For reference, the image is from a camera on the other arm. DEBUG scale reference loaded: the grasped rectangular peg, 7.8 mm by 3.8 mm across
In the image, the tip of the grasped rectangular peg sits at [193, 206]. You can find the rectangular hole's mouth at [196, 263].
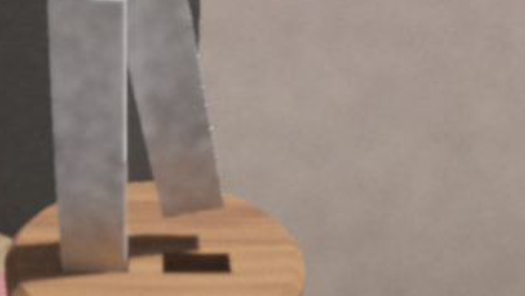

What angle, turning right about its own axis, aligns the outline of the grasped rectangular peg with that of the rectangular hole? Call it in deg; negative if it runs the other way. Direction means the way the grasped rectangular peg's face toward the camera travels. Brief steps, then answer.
Across its tip, its midline runs from [166, 211] to [220, 202]
Matched to the rectangular hole, that would run from [166, 211] to [220, 202]
So it's rolled about 0°
Final answer: 0

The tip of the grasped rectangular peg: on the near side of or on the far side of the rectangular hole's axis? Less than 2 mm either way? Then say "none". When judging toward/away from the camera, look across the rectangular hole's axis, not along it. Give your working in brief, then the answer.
Tip at [193, 206], rectangular hole at [196, 263]
Gap along the axis ≈ 4.9 mm
Pushed straight in, it lands at [191, 239]
Its miss has a component of 23.2 px to the far side
Scale that way ≈ 4.36 px/mm
Offset = 23.2 / 4.36 = 5.3 mm
Final answer: Far side

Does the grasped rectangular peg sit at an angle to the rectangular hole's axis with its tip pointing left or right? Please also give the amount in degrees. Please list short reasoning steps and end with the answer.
Tip at [193, 206]
20 mm back along its center line: [163, 59]
If it were straight, that would be at [199, 54]
The difference has a component of 35.5 px left
At about 8.76 px/mm, that's 35.5 / 8.76 = 4.1 mm
Its rear end leans asin(4.1 / 20) = 12° that way, so its tip points right
Final answer: 12 degrees right

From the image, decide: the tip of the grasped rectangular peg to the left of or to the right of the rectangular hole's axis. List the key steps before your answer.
Tip at [193, 206], rectangular hole at [196, 263]
Gap along the axis ≈ 4.9 mm
Pushed straight in, it lands at [191, 239]
Its miss has a component of 5.8 px left
Scale that way ≈ 7.93 px/mm
Offset = 5.8 / 7.93 = 0.7 mm
Final answer: Left

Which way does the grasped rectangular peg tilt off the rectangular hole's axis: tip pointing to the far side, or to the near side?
Far side

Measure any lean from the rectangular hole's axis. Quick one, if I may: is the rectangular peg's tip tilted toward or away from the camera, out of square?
Away

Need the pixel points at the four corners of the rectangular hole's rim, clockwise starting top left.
[162, 252], [229, 253], [232, 273], [162, 273]

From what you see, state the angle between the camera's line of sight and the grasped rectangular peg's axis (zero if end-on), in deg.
58

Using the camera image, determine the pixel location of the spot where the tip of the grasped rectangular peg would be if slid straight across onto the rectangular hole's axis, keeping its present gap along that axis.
[198, 229]
